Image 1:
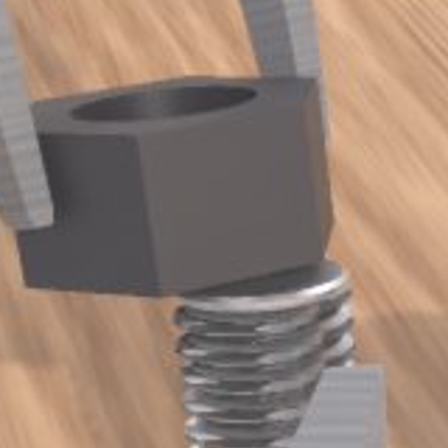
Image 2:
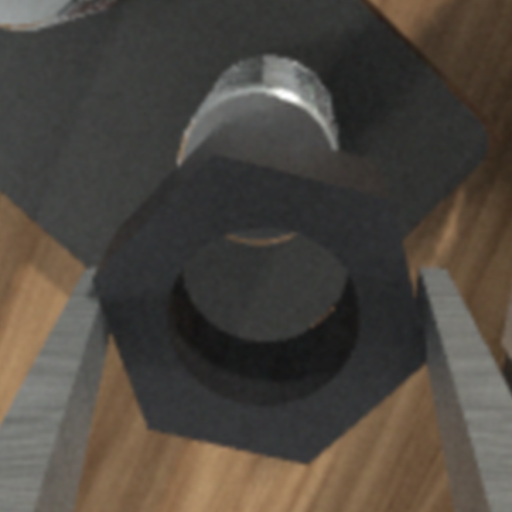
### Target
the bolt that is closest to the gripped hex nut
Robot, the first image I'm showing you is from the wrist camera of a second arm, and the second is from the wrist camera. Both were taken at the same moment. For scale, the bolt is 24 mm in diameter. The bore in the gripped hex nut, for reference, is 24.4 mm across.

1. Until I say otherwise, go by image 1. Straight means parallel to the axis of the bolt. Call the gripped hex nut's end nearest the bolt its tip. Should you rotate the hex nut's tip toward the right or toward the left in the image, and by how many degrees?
Toward the left, 2°
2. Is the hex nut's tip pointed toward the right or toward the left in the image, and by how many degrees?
Toward the right, 2°
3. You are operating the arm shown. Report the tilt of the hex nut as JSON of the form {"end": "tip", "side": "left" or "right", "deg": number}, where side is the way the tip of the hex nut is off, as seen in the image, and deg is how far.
{"end": "tip", "side": "right", "deg": 2}
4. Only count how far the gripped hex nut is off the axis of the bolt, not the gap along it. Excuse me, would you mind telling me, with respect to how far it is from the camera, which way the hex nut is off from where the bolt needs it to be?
Too far from the camera
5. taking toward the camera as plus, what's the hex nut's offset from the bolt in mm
-11 mm
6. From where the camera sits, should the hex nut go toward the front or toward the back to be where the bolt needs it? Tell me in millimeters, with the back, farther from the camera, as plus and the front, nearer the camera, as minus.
-11 mm
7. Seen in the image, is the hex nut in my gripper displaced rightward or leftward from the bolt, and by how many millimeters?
Leftward, 9 mm
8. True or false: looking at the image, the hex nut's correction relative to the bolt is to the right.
True
